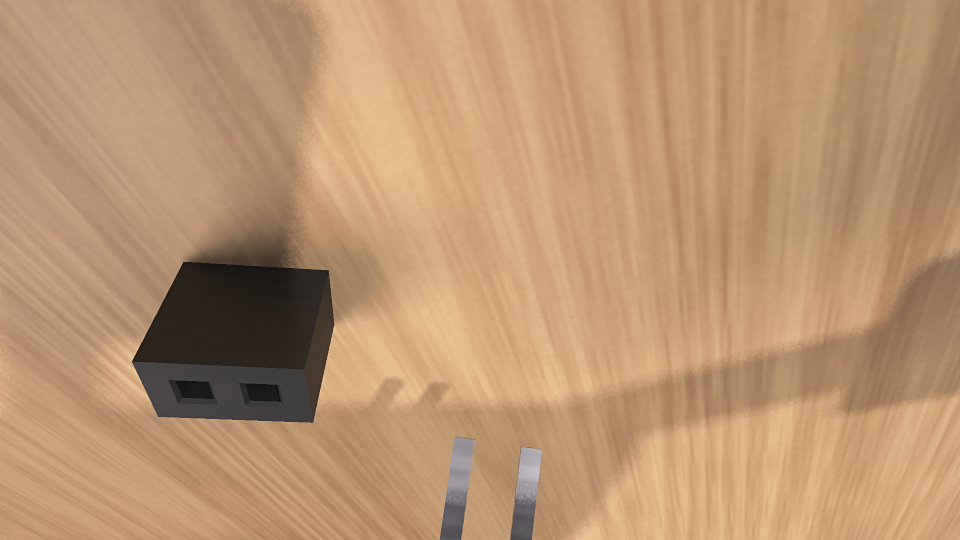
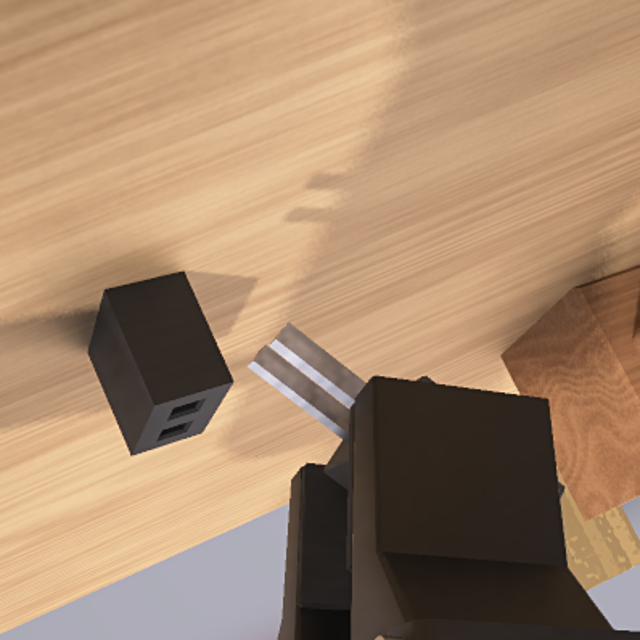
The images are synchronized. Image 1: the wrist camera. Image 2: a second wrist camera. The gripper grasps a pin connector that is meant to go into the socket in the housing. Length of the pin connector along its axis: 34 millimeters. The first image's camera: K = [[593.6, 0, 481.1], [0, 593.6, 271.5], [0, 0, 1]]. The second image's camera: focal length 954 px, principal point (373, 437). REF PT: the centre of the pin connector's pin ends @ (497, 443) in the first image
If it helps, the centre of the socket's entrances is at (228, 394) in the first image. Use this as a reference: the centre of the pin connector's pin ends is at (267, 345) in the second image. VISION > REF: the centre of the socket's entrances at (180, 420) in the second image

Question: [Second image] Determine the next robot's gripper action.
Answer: Tilt the pin connector's tail end 29.0° left and 19.9° towards the camera, pivoting on its tip. Roll it 5.1° clockwise, as seen from its tail end. Move the pin connector 12.9 mm left and 29.9 mm away from the camera. Then slide it straight in.
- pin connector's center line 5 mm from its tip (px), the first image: (492, 486)
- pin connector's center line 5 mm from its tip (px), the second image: (304, 374)
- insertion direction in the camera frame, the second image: [-0.42, -0.89, 0.18]
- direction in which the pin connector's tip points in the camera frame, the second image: [-0.77, -0.60, -0.21]
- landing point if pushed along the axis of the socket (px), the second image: (249, 307)
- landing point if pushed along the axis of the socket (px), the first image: (496, 410)
